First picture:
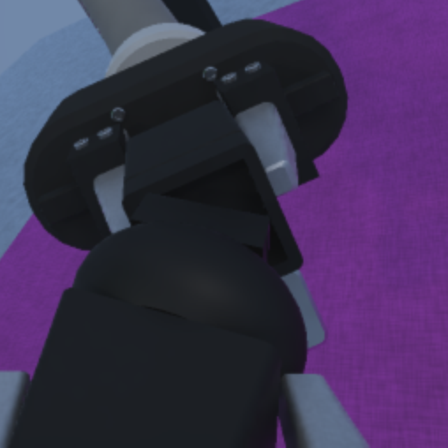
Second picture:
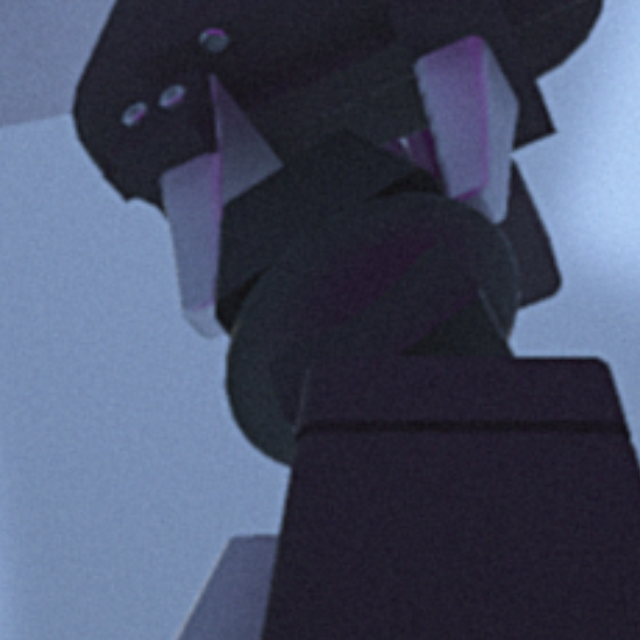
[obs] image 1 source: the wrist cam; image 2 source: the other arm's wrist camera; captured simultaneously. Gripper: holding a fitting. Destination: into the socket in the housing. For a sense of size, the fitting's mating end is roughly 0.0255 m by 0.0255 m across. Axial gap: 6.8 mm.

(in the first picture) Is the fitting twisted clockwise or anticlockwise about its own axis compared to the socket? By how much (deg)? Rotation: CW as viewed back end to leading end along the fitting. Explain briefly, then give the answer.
Across its leading end, its midline runs from (152, 242) to (265, 268)
Matched to the socket, that would run from (157, 262) to (260, 245)
So it's rolled about 25° clockwise
So: clockwise, 25 deg

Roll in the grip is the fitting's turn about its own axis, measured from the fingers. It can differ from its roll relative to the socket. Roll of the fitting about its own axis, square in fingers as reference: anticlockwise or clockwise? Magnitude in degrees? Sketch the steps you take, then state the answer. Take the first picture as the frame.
Across its leading end, its midline runs from (152, 242) to (265, 268)
Square in the fingers, that would run from (152, 239) to (264, 271)
So it's rolled about 3° anticlockwise
So: anticlockwise, 3 deg

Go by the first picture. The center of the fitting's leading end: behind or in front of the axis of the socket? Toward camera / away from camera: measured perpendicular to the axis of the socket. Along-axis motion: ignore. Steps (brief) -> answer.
The first picture: leading end at (206, 254), socket at (213, 232)
The second picture: leading end at (431, 422), socket at (457, 474)
Let g be the gap along the axis, d the offset away from the first picture's camera, and s the offset to the right in the first picture
s ≈ -2.7 mm
In the first picture it looks 3.7 mm out along the axis: 0.47 g + 0.88 d + 0.02 s = 3.7
In the second picture it looks 5.4 mm out along the axis: 0.75 g + 0.66 d + 0.06 s = 5.4
Solving: g = 6.9 mm, d = 0.6 mm
So: behind

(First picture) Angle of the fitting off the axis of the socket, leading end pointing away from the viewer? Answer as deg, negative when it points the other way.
-4

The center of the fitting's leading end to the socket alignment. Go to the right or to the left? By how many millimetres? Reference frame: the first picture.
right, 2.7 mm

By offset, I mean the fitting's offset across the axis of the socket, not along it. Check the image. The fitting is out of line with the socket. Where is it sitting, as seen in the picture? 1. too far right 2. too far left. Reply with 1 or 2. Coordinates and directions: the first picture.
2

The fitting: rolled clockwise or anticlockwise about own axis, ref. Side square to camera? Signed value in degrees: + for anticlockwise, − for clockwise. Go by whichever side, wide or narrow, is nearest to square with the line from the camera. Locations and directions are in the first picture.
16

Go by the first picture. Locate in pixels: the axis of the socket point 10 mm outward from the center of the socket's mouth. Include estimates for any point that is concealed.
(220, 256)

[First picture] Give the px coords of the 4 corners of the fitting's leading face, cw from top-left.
(151, 193), (267, 216), (262, 317), (153, 288)

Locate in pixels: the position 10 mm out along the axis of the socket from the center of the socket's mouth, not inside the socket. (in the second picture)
(453, 402)

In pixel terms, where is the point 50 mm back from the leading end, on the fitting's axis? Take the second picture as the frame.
(307, 204)

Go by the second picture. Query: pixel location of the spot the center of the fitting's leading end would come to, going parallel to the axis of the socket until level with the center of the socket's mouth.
(432, 472)

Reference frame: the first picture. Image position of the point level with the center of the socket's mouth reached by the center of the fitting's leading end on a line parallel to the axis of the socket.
(202, 238)
